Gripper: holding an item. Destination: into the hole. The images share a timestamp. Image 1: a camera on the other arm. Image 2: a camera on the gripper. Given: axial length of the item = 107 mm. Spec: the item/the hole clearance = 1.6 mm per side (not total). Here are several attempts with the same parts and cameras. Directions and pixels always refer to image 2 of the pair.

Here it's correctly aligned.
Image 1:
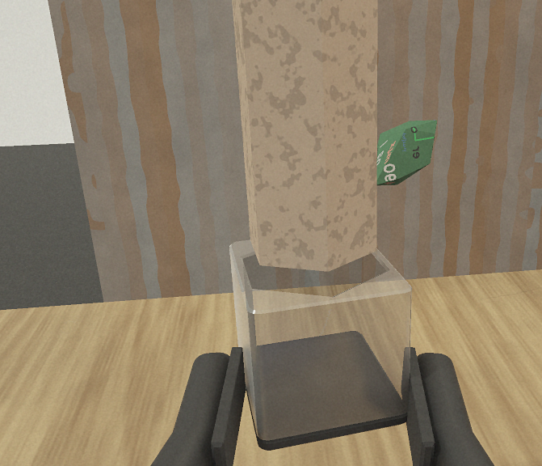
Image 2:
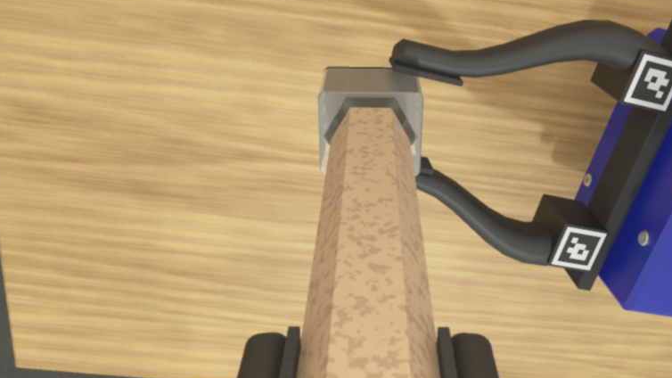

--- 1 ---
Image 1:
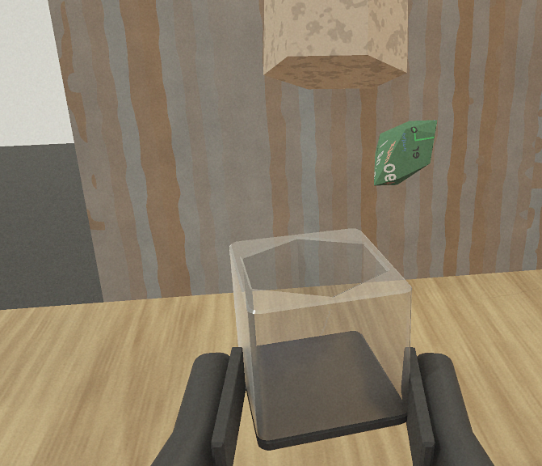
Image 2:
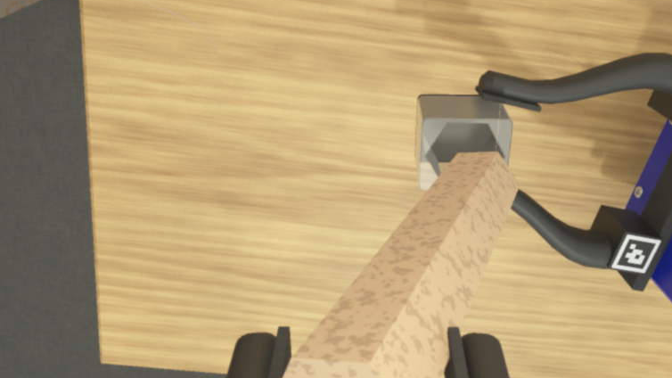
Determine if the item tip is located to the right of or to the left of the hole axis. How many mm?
Right, 2 mm
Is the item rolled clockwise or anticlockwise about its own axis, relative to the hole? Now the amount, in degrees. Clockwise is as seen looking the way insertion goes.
Anticlockwise, 9 degrees
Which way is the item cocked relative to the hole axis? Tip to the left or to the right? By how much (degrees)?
Right, 15 degrees
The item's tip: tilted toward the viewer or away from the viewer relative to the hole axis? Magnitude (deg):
Away, 14 degrees
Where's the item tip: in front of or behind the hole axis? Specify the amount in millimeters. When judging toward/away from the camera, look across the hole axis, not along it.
In front, 4 mm
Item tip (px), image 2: (480, 185)

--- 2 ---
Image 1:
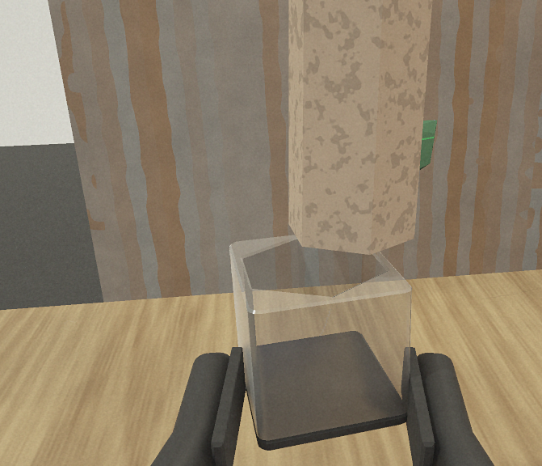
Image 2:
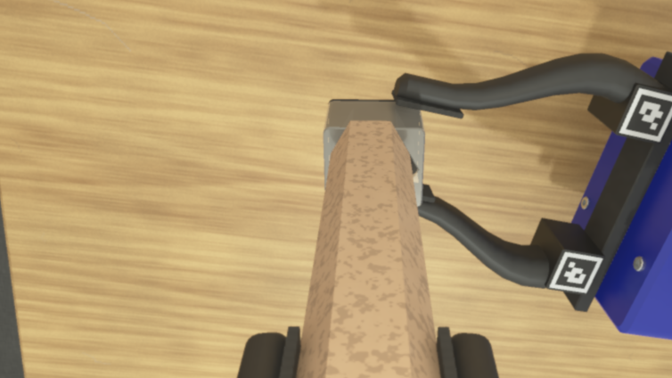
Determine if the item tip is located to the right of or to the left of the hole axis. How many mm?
Left, 1 mm
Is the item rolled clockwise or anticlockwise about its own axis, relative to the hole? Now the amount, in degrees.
0 degrees
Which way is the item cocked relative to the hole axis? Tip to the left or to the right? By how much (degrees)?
0 degrees
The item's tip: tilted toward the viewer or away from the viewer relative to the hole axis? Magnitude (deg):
Away, 3 degrees
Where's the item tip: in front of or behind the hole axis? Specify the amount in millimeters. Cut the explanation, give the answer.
In front, 7 mm
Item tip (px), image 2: (370, 153)

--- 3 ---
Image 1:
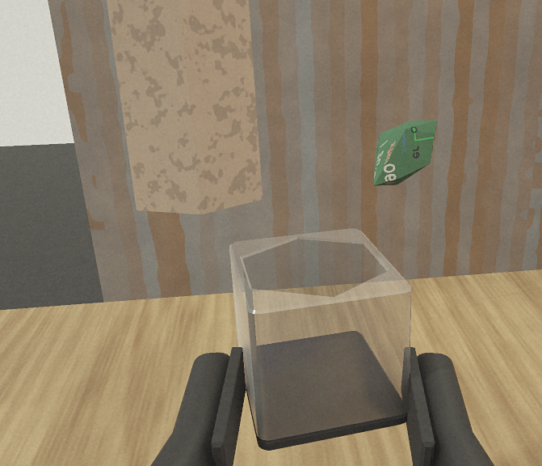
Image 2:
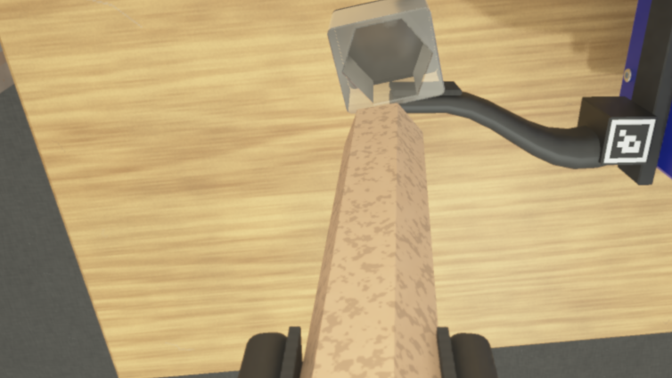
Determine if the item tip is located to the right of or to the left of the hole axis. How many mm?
Left, 2 mm
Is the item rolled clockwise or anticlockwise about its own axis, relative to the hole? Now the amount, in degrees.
Clockwise, 2 degrees
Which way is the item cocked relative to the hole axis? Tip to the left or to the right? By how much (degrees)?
Right, 2 degrees
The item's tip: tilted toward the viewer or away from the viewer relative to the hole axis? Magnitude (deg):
0 degrees
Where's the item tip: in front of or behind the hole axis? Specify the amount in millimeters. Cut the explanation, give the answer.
Behind, 18 mm
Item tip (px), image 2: (383, 138)

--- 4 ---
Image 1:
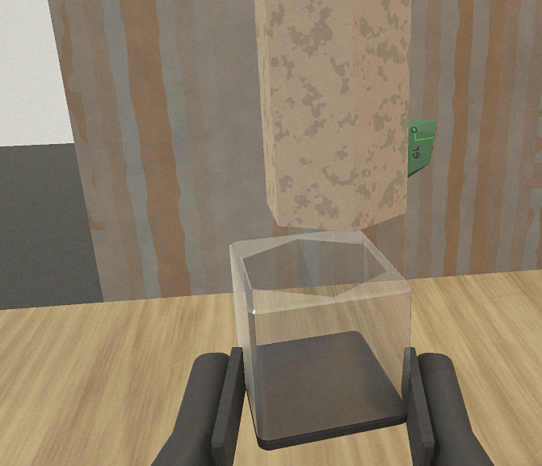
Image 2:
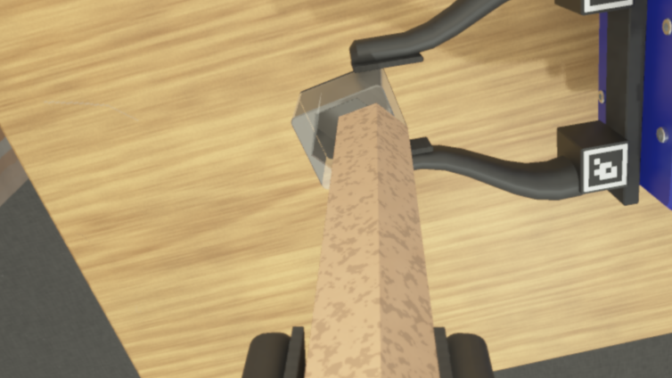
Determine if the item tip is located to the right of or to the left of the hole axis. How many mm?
Right, 6 mm
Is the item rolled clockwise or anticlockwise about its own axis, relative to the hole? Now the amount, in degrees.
Clockwise, 1 degree
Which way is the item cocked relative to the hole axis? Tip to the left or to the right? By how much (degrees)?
0 degrees
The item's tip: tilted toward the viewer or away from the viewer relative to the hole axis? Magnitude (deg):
0 degrees
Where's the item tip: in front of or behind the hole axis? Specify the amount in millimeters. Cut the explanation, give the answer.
In front, 5 mm
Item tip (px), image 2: (370, 140)

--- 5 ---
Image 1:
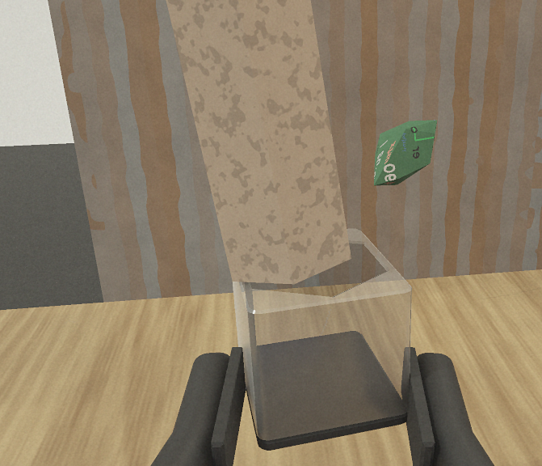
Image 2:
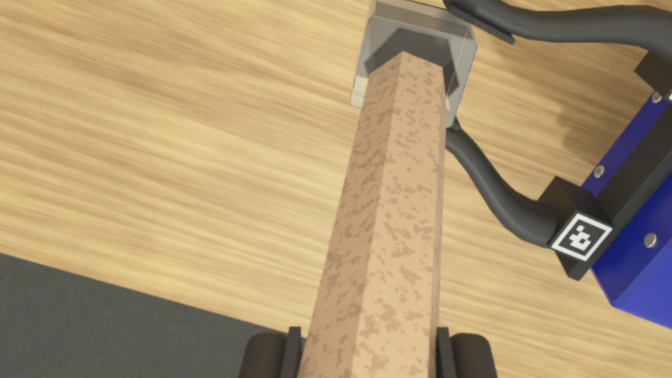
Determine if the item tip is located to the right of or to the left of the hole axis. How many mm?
Left, 1 mm
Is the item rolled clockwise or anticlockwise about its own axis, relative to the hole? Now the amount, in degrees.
Clockwise, 8 degrees
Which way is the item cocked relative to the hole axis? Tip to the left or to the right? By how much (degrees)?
Right, 4 degrees
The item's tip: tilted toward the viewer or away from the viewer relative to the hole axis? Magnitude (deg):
Toward, 6 degrees
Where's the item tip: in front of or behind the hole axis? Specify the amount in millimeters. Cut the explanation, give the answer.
Behind, 4 mm
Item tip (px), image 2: (408, 89)
